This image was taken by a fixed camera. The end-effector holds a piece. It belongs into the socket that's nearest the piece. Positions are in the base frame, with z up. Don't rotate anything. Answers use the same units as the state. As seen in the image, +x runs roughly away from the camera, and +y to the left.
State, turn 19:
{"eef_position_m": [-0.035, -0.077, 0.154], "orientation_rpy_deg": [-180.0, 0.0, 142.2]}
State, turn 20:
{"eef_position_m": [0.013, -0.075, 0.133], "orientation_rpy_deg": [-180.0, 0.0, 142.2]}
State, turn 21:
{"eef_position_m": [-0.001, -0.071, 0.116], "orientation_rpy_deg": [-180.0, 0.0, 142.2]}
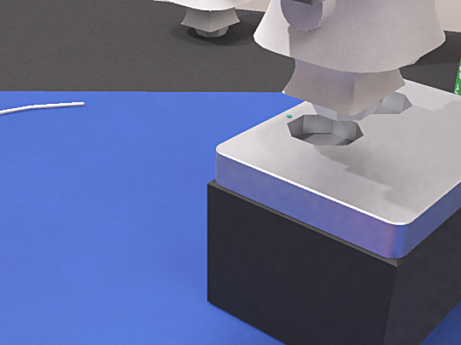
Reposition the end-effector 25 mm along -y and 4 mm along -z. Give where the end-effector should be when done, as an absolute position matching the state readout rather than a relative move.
[-0.001, -0.096, 0.112]
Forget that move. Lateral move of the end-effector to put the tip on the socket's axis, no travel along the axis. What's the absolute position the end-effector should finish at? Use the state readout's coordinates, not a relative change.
[0.003, -0.066, 0.116]
